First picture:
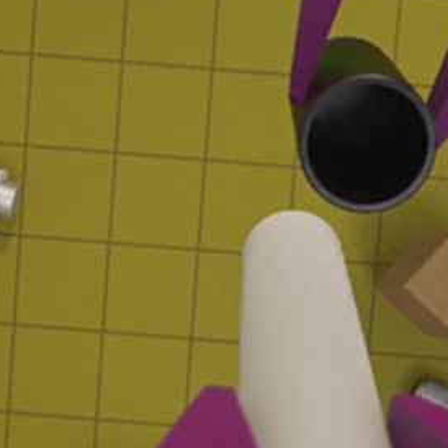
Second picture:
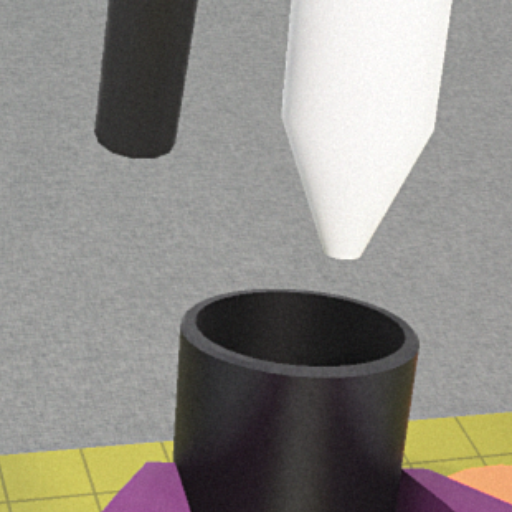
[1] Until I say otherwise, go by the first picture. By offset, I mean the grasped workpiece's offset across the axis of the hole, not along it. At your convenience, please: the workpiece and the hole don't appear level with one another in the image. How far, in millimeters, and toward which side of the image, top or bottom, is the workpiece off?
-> Toward the bottom, 13.5 mm
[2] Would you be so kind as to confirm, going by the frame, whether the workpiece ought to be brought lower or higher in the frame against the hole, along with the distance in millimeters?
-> Higher, 13.5 mm
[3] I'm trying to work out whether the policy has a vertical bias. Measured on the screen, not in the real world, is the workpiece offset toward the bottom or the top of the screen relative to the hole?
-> Bottom
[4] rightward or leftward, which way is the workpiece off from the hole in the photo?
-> leftward
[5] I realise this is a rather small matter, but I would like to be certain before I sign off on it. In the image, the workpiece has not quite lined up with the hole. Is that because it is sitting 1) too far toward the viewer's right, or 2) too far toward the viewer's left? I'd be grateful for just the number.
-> 2
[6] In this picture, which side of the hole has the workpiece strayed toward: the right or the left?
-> It has strayed toward the left.
